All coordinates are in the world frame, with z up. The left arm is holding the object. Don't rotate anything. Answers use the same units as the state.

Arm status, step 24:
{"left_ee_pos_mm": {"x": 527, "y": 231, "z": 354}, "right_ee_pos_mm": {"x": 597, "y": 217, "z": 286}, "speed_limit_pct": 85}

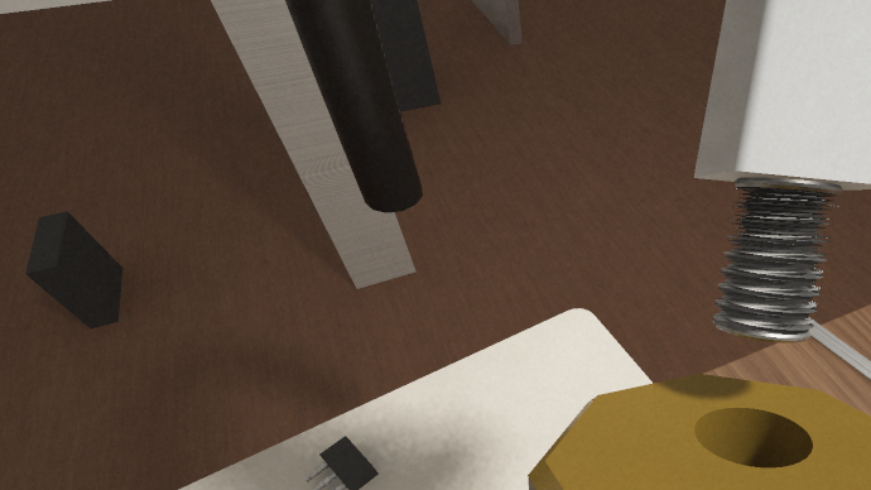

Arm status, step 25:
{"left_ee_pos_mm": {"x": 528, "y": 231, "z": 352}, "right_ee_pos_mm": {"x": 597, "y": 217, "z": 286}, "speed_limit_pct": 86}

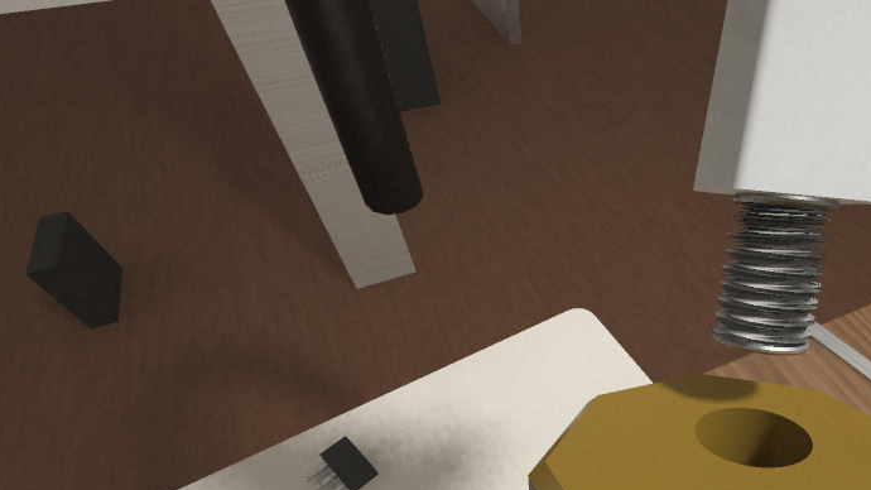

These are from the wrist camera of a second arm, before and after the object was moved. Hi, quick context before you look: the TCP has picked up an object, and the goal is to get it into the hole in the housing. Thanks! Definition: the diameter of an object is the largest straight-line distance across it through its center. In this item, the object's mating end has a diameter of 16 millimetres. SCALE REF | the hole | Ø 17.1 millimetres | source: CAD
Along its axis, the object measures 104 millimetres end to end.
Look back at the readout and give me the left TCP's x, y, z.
{"x": 528, "y": 231, "z": 352}
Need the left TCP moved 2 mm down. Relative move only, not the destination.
{"x": 0, "y": 0, "z": -2}
